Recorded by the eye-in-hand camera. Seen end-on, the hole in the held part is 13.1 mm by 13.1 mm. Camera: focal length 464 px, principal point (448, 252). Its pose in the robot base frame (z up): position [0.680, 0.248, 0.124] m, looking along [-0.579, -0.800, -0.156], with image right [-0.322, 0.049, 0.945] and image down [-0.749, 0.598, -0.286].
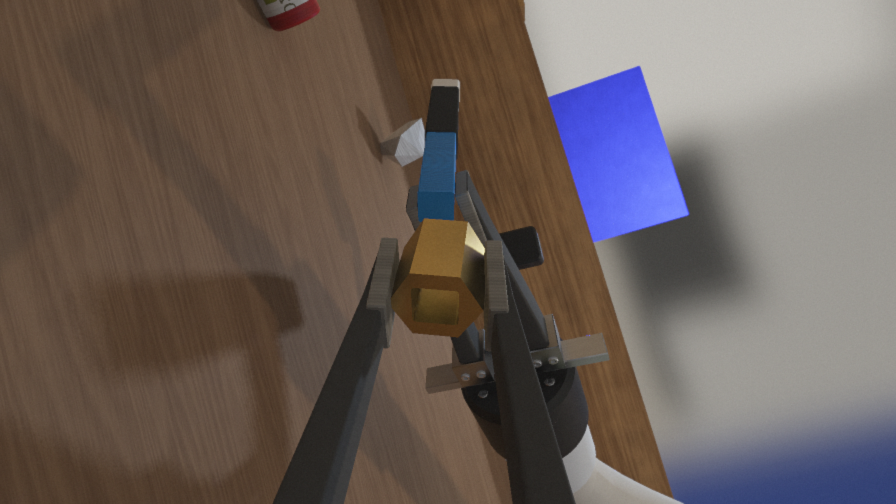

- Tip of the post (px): (435, 207)
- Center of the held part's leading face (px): (445, 249)
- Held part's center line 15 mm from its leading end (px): (439, 280)
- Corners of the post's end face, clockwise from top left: (417, 191), (454, 192), (453, 222), (418, 221)
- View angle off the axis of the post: 33°
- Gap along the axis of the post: 2.0 cm
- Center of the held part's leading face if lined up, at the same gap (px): (432, 242)
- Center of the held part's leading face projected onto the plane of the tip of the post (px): (447, 213)
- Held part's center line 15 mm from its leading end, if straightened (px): (444, 281)
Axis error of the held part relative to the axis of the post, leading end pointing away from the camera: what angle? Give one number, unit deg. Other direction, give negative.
0
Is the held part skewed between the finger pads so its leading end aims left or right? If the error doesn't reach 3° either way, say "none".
Right
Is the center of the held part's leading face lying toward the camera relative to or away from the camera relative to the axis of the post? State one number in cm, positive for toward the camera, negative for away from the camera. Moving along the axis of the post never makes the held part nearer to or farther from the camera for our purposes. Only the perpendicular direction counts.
-0.2
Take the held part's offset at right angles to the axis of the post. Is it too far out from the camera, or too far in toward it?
Too far out from the camera, 2 mm.
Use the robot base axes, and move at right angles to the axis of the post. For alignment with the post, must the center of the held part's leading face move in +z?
No
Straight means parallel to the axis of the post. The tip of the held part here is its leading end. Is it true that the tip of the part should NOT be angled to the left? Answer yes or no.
no
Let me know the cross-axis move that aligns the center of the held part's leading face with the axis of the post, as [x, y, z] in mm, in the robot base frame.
[3.8, -0.2, -3.0]
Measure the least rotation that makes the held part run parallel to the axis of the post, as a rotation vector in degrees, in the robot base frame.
[4, 0, 2]
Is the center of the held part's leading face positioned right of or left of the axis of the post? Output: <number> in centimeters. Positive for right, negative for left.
0.4
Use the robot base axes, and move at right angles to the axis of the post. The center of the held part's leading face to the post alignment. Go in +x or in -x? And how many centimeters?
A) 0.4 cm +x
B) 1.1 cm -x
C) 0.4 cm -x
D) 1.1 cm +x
A
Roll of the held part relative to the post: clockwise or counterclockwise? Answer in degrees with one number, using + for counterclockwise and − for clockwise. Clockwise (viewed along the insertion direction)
0
